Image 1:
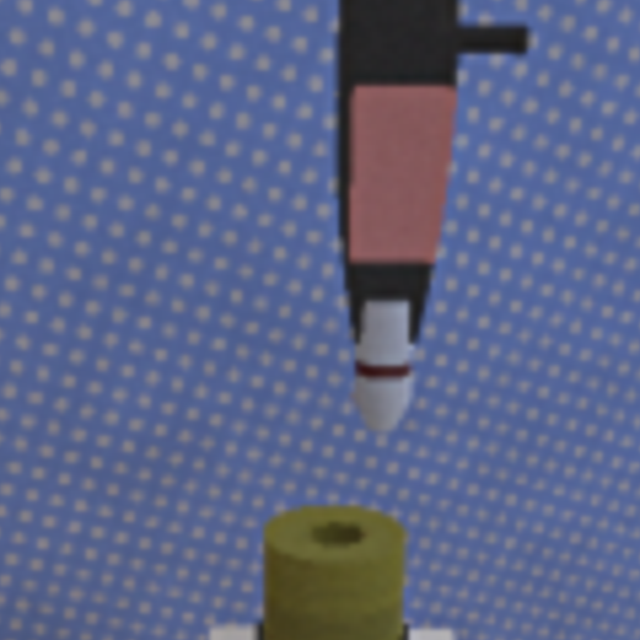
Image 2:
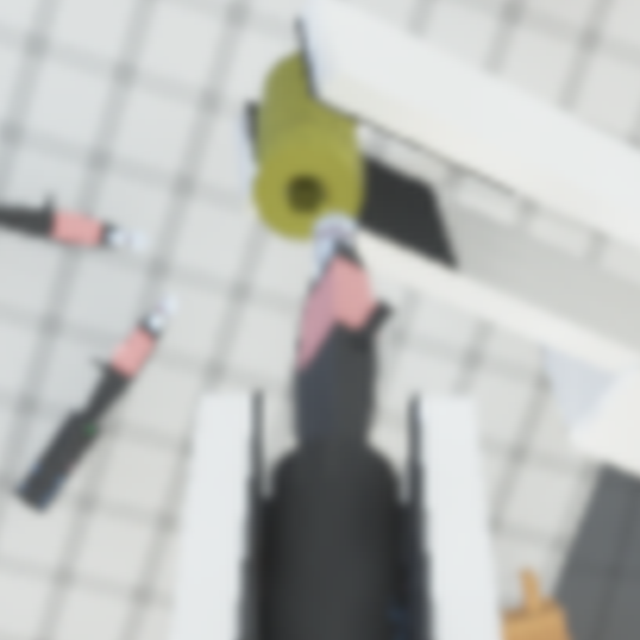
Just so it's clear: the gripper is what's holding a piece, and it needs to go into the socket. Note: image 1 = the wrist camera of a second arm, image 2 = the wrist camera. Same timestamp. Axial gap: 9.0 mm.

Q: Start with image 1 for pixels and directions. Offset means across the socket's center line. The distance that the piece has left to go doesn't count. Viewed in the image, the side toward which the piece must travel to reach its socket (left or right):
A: Left
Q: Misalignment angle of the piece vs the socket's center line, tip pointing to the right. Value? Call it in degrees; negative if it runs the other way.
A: 0
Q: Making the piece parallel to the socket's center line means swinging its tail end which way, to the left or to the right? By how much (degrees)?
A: 0°
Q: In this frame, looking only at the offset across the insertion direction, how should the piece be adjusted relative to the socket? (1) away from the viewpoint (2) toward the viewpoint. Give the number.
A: 1
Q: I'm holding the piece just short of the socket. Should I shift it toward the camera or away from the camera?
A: I should shift it away from the camera.
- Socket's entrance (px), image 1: (335, 532)
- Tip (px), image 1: (380, 428)
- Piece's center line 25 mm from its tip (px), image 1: (396, 51)
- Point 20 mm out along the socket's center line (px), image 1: (342, 267)
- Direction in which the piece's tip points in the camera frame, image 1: [-0.02, 0.88, 0.48]
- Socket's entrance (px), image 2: (305, 195)
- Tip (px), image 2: (335, 224)
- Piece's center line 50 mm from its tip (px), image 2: (333, 575)
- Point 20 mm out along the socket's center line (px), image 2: (301, 300)
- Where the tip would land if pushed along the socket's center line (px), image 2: (335, 179)
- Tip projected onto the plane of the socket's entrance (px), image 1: (375, 542)
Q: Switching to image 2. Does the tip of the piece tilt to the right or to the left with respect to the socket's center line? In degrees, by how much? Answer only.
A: 0°
